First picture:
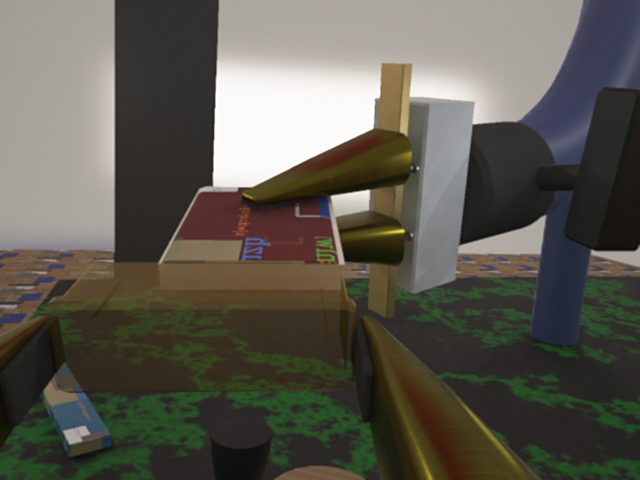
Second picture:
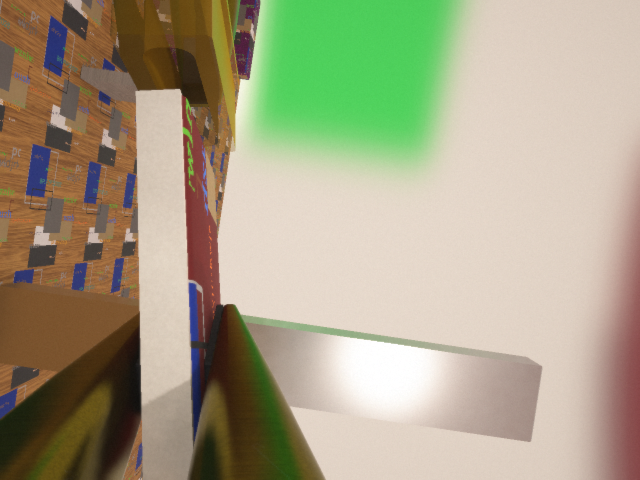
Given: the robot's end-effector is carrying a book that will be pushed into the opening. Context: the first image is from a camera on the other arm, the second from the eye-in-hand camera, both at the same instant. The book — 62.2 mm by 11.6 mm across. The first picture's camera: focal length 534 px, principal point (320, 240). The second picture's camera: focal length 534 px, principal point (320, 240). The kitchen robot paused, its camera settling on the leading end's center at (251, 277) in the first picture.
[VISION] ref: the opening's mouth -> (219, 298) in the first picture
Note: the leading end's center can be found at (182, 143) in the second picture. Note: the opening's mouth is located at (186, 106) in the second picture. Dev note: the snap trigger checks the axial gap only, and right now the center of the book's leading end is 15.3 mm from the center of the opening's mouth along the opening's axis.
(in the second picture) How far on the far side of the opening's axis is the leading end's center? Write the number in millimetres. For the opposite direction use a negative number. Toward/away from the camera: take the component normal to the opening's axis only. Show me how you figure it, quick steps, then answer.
The second picture: leading end at (182, 143), opening at (186, 106)
The first picture: leading end at (251, 277), opening at (219, 298)
Let g be the gap along the axis, d the offset away from the second picture's camera, and s the offset to the right in the second picture
s ≈ -1.2 mm
In the second picture it looks 10.1 mm out along the axis: 0.9 g + 0.43 d = 10.1
In the first picture it looks 8.0 mm across the axis (right is positive): -0.89 d - 0.45 s = 8.0
Solving: g = 15.2 mm, d = -8.4 mm
Answer: -8.4
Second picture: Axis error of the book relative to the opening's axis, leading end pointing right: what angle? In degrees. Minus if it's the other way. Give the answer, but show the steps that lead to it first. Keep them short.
Leading end at (182, 143)
50 mm back along its center line: (188, 324)
If it were straight, that would be at (180, 324)
The difference has a component of 8.7 px right
At about 3.97 px/mm, that's 8.7 / 3.97 = 2.2 mm
Its back end leans asin(2.2 / 50) = 3° that way, so its leading end points left
Answer: -3
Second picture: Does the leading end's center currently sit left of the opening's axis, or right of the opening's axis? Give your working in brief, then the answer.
Leading end at (182, 143), opening at (186, 106)
Gap along the axis ≈ 15.3 mm
Pushed straight in, it lands at (182, 93)
Its miss has a component of 4.2 px left
Scale that way ≈ 3.53 px/mm
Offset = 4.2 / 3.53 = 1.2 mm
Answer: left
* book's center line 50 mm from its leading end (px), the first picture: (260, 223)
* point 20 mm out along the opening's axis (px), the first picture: (227, 272)
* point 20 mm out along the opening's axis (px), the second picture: (186, 170)
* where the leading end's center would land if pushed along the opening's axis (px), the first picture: (247, 297)
